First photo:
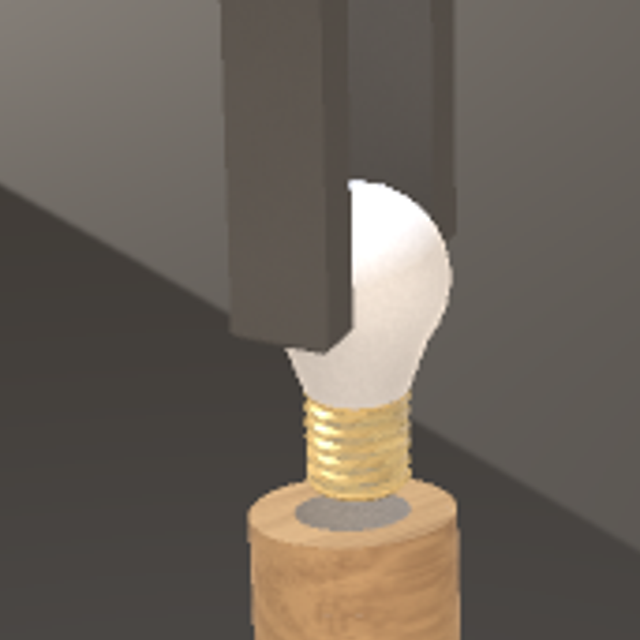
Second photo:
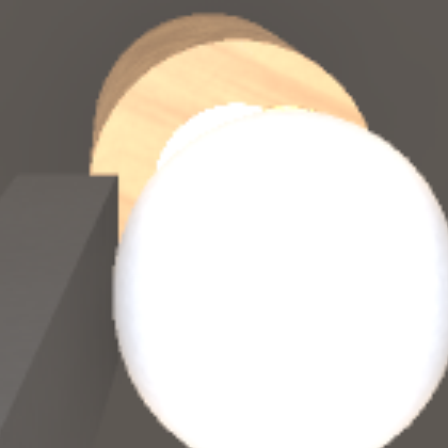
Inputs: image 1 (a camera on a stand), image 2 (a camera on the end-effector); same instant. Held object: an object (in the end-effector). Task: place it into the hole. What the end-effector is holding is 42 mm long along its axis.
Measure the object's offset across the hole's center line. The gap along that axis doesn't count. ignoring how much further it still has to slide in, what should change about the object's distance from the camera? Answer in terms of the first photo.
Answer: make it closer
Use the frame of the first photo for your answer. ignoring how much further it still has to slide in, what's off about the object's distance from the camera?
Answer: it's too far
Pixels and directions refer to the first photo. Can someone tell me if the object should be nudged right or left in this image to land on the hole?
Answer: It should be nudged left.
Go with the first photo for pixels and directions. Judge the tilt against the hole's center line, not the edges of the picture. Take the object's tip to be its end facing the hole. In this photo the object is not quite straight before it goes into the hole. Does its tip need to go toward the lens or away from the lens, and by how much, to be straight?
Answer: Toward the lens, 8°
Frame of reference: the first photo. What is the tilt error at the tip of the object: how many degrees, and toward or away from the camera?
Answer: 8° away from the camera
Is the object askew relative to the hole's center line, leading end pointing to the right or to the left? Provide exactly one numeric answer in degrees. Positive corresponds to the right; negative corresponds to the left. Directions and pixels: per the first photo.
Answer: -1
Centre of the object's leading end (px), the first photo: (358, 479)
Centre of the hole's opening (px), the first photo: (352, 510)
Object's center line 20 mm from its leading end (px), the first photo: (355, 343)
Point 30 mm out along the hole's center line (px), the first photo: (344, 292)
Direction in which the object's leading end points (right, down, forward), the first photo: [-0.02, 0.92, 0.40]
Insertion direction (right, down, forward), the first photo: [0.01, 0.96, 0.26]
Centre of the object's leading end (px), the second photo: (286, 177)
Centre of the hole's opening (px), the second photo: (235, 187)
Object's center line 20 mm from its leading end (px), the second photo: (286, 244)
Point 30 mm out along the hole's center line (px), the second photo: (271, 264)
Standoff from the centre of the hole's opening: 2.7 mm
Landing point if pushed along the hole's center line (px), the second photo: (282, 172)
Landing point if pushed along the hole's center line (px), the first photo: (359, 498)
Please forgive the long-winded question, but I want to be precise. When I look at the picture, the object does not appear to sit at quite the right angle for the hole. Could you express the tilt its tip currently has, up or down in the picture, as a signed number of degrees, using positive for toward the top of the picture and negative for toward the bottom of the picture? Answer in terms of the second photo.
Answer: +5°
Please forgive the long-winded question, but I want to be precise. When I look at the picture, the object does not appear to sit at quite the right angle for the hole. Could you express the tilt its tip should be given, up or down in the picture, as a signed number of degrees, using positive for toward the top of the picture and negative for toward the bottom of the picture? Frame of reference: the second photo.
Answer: -5°
